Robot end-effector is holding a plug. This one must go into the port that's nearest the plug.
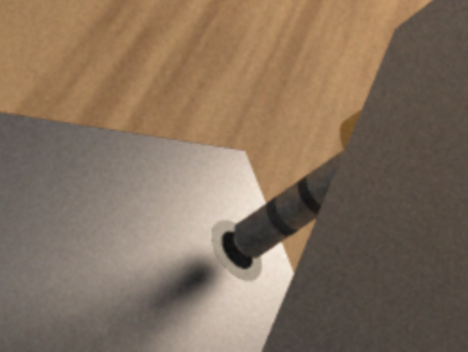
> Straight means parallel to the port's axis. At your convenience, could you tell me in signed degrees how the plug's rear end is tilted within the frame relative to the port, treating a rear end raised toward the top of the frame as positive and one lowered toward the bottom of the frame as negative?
-2°
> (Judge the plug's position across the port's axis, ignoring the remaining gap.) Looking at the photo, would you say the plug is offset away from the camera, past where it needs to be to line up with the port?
No
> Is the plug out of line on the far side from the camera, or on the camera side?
On the camera side, 1.2 mm.
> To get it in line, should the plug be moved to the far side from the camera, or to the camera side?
To the far side from the camera, 1.2 mm.
